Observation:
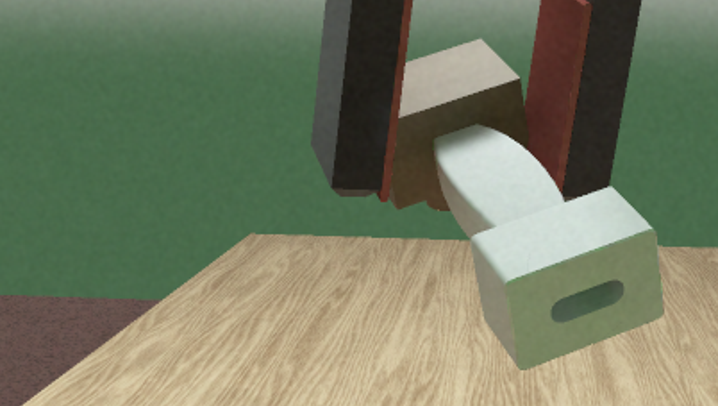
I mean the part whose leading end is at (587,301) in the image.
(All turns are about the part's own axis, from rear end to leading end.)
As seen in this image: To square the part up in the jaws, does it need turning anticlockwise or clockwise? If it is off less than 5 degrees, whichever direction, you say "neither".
clockwise
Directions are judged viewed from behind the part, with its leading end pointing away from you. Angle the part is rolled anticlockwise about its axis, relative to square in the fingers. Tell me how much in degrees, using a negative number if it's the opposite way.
-19
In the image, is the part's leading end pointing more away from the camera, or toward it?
toward
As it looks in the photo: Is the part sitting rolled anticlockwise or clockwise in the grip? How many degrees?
anticlockwise, 19 degrees
